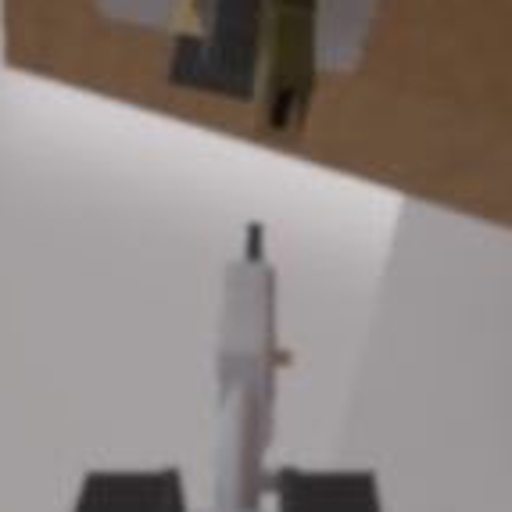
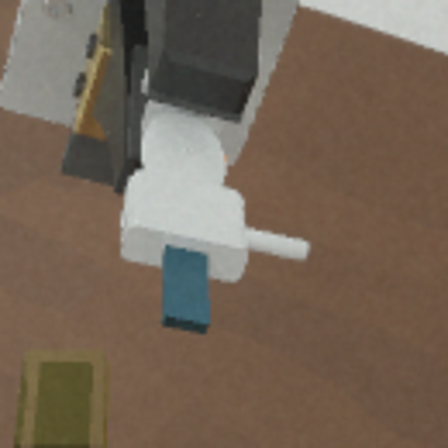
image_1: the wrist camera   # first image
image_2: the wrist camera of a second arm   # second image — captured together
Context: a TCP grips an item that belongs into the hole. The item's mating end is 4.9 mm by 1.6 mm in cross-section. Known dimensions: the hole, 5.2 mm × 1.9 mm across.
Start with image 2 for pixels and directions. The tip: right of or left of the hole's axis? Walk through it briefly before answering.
Tip at (185, 325), hole at (66, 368)
Gap along the axis ≈ 6.9 mm
Pushed straight in, it lands at (187, 370)
Its miss has a component of 120.5 px right
Scale that way ≈ 9.89 px/mm
Offset = 120.5 / 9.89 = 12.2 mm
=> Right

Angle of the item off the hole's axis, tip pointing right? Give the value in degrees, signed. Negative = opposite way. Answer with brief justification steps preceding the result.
Tip at (185, 325)
30 mm back along its center line: (183, 166)
If it were straight, that would be at (179, 166)
The difference has a component of 3.9 px right
At about 8.0 px/mm, that's 3.9 / 8.0 = 0.5 mm
Its back end leans asin(0.5 / 30) = 1° that way, so its tip points left
=> -1

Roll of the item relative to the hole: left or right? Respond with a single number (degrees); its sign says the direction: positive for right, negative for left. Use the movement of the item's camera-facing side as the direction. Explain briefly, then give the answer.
Across its tip, its midline runs from (162, 320) to (208, 329)
Matched to the hole, that would run from (162, 325) to (208, 325)
So it's rolled about 16° right
=> 16
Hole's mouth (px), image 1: (282, 108)
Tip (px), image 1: (256, 240)
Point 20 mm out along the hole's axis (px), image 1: (277, 225)
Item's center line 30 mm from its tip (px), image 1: (240, 454)
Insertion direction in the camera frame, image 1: [0.02, -0.60, 0.80]
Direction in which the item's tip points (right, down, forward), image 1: [0.03, -0.61, 0.79]
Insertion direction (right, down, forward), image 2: [-0.02, 0.60, -0.80]
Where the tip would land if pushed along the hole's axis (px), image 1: (258, 201)
